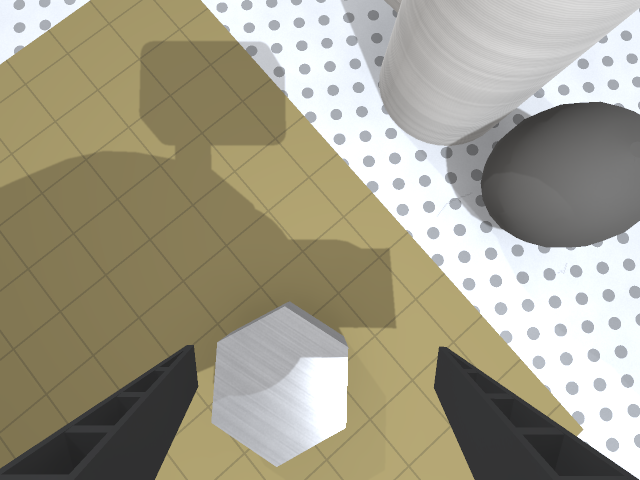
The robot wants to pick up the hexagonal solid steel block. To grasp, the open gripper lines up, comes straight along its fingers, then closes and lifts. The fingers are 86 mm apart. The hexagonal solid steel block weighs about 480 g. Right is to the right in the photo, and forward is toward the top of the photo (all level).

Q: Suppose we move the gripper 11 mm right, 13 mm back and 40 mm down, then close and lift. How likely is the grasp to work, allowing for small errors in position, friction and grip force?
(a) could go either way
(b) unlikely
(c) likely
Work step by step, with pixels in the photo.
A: Open fingertips: (252, 367) and (427, 368)
Their height above the table: 6 mm
Way in: a finger hits the hexagonal solid steel block at (239, 414).
Answer: b

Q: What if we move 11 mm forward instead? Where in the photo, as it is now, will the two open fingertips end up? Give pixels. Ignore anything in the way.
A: (197, 335) and (435, 336)

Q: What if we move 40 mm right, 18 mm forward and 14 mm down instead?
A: (310, 308) and (516, 310)

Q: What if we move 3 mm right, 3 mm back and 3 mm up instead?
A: (199, 379) and (447, 380)

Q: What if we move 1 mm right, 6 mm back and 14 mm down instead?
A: (213, 371) and (425, 372)

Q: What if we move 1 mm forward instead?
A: (196, 362) and (436, 364)
